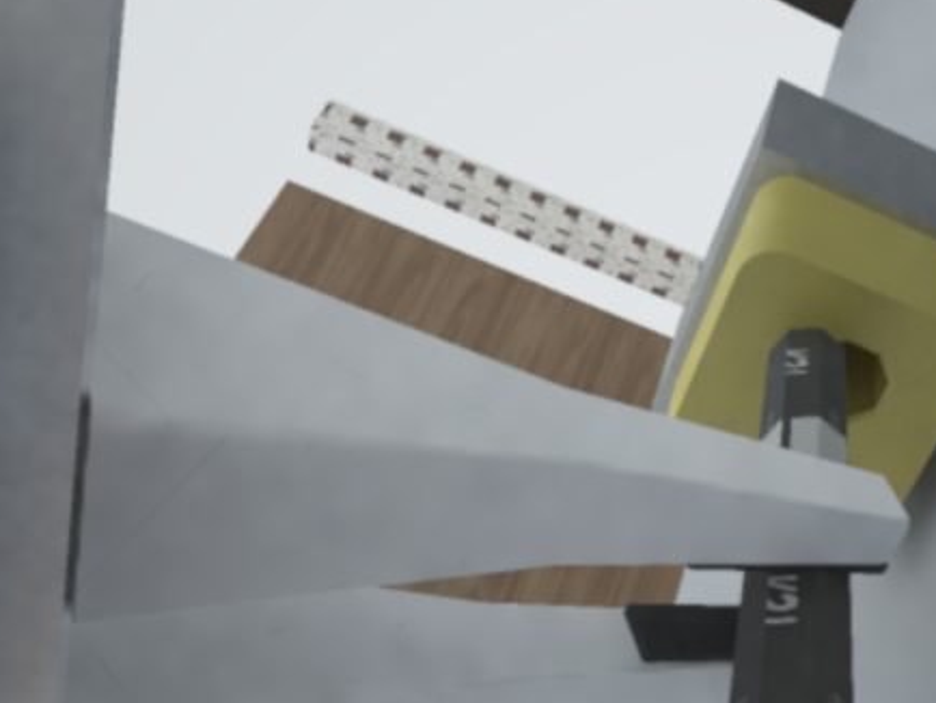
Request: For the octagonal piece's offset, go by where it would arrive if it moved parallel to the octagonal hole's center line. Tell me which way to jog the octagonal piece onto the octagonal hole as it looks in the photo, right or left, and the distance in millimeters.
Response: Right, 5.1 millimeters
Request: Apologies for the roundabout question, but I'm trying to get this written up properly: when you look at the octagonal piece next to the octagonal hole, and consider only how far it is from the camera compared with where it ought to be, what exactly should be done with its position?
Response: Move it farther from the camera
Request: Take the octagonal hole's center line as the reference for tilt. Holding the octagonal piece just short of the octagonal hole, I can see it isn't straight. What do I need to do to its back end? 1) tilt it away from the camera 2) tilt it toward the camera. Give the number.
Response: 1
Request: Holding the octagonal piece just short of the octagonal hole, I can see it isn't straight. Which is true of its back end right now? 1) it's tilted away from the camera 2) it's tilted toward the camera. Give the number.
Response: 2
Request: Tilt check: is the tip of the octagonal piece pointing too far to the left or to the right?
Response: left
